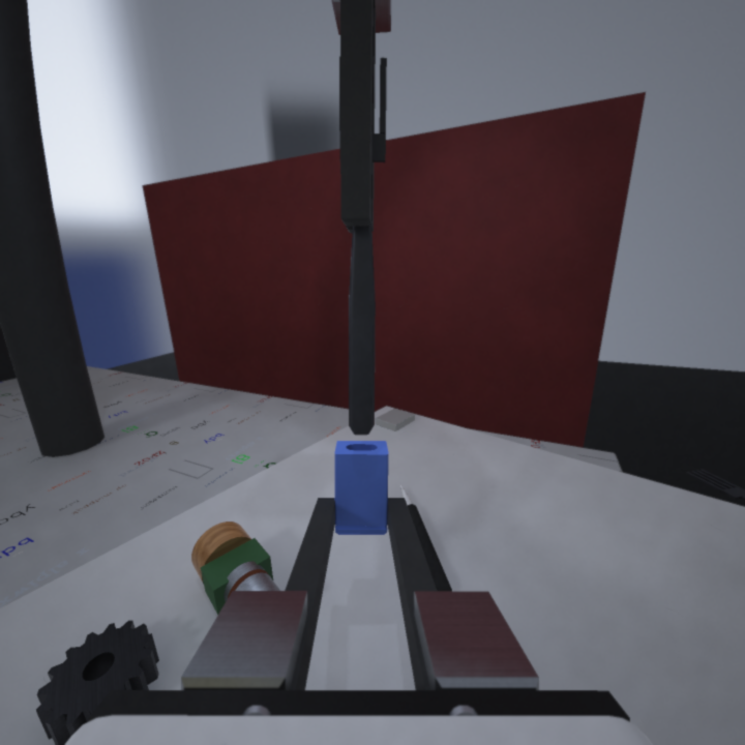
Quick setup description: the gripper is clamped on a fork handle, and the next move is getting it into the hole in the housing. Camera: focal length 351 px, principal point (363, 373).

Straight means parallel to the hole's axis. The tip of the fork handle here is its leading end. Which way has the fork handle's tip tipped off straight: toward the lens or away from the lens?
Toward the lens, by 3°.
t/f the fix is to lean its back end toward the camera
true
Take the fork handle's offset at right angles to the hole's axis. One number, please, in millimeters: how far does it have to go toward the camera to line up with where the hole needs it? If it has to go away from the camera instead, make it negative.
-13 mm
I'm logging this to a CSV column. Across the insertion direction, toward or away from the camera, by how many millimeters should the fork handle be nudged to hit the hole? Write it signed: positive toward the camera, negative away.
-13
